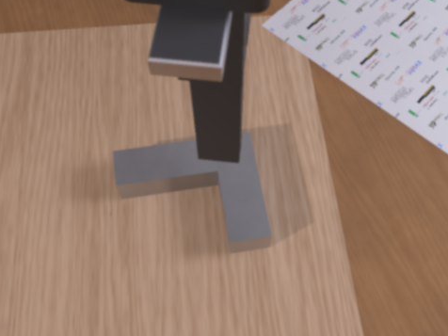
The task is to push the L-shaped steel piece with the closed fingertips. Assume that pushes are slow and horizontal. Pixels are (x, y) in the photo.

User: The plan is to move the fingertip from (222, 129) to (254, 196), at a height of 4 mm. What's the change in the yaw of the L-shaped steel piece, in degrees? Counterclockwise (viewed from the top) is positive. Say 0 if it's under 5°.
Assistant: -39
